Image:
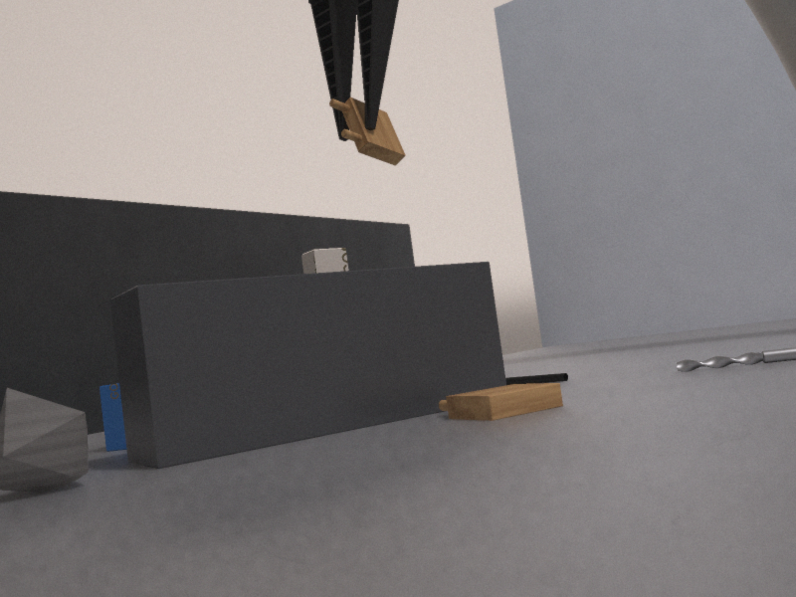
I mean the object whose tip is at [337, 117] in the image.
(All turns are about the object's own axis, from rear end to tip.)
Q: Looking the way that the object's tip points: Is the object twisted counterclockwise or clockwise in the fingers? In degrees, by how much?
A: Clockwise, 25°

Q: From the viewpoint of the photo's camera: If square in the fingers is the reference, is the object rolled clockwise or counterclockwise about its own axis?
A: Counterclockwise

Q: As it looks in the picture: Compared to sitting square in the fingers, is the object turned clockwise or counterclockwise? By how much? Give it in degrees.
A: Counterclockwise, 25°

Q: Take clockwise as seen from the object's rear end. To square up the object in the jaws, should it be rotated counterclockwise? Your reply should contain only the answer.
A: Yes
